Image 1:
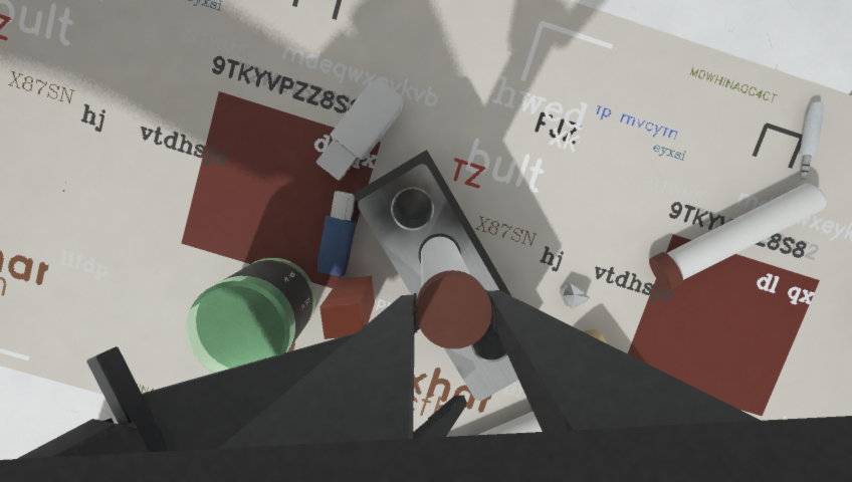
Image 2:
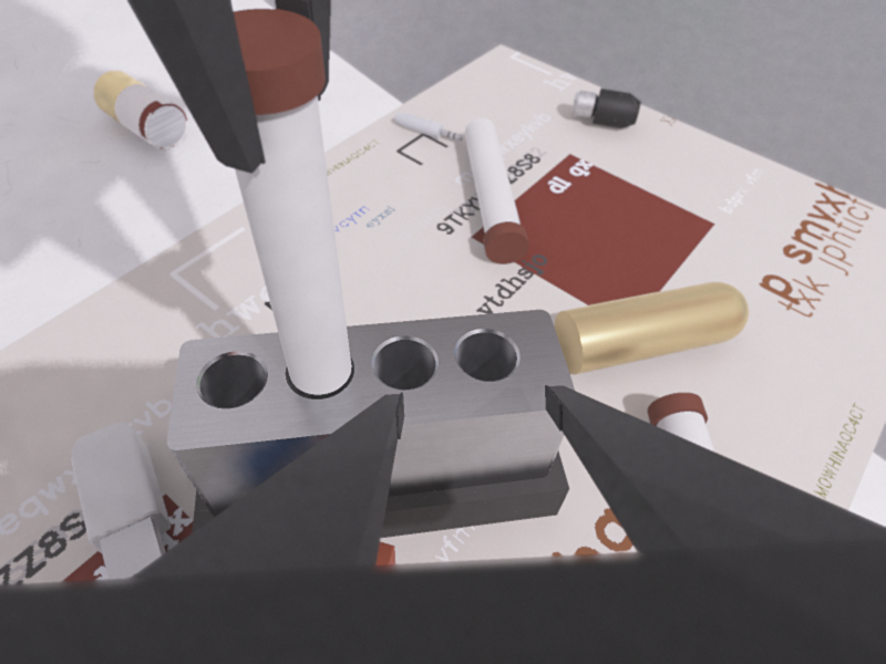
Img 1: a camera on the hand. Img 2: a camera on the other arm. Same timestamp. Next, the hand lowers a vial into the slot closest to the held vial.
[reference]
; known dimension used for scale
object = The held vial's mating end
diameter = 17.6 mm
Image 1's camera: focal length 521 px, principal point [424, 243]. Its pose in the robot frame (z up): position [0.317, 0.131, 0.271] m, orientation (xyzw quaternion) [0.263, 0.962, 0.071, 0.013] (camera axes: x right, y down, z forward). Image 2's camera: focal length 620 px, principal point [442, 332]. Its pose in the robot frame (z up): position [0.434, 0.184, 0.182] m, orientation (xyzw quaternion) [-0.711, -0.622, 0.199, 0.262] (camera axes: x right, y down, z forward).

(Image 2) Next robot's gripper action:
It's lined up and straight, so push it straight in.

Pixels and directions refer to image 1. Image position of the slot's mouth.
[439, 254]

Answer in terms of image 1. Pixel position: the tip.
[439, 255]

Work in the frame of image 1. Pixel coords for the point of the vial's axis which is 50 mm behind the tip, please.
[445, 277]

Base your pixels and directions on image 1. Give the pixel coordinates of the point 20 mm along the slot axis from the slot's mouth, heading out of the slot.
[441, 262]

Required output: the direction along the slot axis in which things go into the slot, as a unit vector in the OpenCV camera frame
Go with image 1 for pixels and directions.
[-0.01, -0.14, 0.99]

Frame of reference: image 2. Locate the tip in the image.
[320, 370]

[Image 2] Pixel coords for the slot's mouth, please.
[320, 370]

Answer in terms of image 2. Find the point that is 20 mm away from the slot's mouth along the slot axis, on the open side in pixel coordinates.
[311, 327]

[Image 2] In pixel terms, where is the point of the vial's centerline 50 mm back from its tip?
[296, 243]

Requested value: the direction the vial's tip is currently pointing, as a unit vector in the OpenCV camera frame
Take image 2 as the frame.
[-0.04, 0.62, 0.78]

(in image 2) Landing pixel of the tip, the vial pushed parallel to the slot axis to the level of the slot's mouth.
[320, 370]

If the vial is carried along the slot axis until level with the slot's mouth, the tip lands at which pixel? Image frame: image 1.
[439, 255]
